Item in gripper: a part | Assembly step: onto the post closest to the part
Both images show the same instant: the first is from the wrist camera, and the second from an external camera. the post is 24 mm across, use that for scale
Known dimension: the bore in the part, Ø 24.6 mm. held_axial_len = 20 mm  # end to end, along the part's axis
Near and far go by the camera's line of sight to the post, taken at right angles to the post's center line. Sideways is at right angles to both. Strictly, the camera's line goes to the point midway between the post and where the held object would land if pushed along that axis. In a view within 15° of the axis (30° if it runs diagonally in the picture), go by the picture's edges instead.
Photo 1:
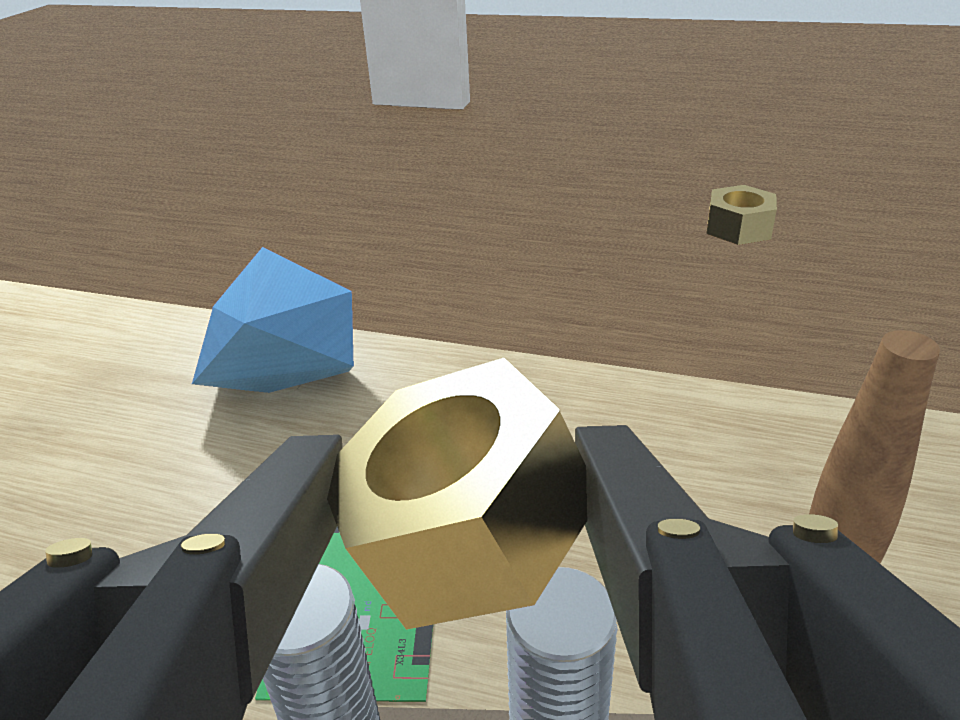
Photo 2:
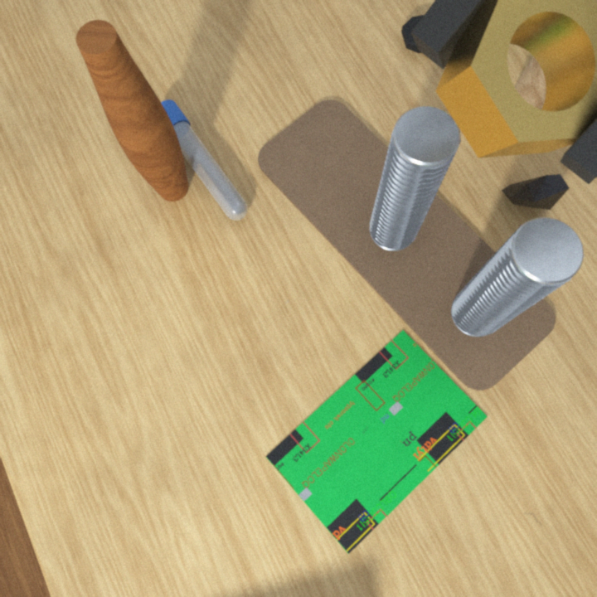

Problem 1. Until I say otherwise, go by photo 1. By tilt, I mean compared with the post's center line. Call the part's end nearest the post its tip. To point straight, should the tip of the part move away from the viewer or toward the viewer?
away

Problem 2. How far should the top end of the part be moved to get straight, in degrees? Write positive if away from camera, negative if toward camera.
-2.4°

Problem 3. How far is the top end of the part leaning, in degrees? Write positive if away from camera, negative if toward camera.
+2.4°

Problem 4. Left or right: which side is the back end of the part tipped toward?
Left

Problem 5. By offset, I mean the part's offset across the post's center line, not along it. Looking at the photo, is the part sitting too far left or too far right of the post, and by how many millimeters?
Too far left, 15 mm

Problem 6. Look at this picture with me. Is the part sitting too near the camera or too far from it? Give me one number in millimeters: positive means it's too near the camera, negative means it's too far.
+8 mm

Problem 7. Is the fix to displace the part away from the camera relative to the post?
Yes
